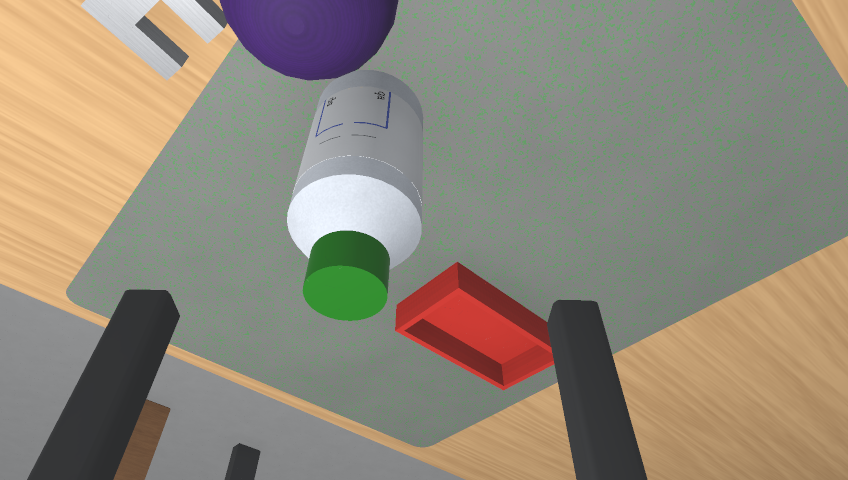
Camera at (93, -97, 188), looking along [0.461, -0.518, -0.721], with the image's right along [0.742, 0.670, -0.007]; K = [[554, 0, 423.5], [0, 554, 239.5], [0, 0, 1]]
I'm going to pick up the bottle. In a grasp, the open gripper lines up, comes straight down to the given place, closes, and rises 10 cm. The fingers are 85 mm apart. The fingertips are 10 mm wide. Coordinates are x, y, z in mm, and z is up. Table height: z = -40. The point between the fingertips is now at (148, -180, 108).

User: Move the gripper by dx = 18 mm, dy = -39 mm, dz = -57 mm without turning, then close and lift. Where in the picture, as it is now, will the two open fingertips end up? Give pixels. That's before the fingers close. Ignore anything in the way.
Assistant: (231, 250) and (471, 256)

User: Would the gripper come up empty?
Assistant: No
